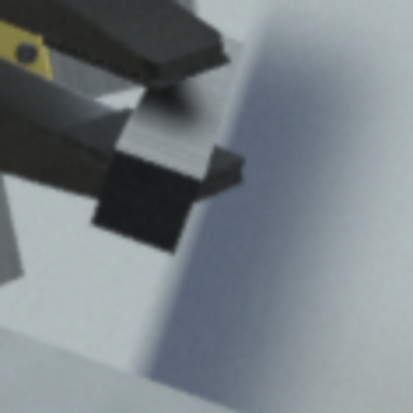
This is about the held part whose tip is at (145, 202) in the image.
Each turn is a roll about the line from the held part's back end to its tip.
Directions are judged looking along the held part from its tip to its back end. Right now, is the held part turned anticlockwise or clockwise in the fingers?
clockwise
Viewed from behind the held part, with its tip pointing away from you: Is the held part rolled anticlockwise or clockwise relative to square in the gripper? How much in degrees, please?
anticlockwise, 27°
